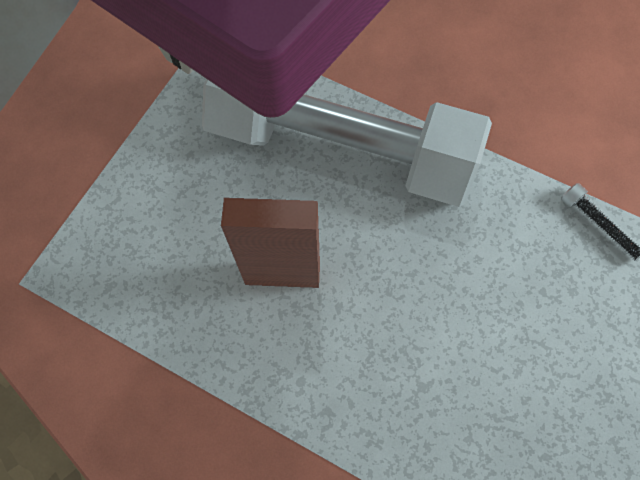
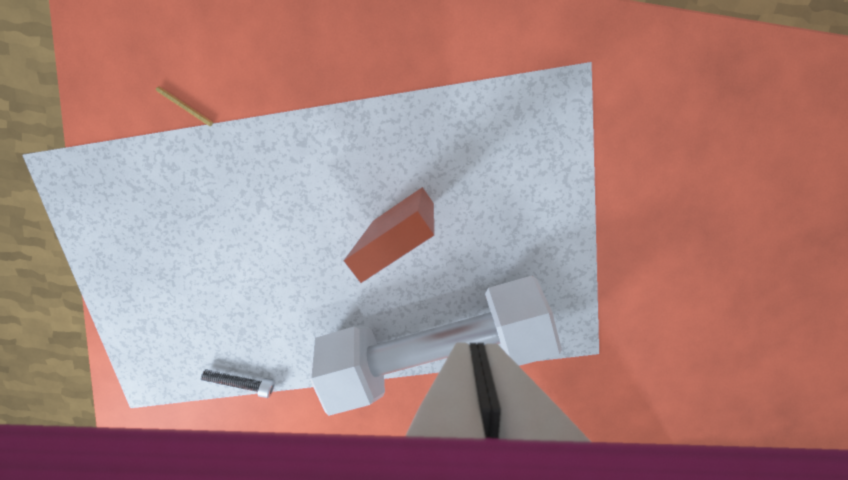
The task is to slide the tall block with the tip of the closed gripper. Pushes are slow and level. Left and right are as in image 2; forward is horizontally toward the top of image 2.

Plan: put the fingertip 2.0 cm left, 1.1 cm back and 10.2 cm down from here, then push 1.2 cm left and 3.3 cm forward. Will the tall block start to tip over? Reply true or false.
true
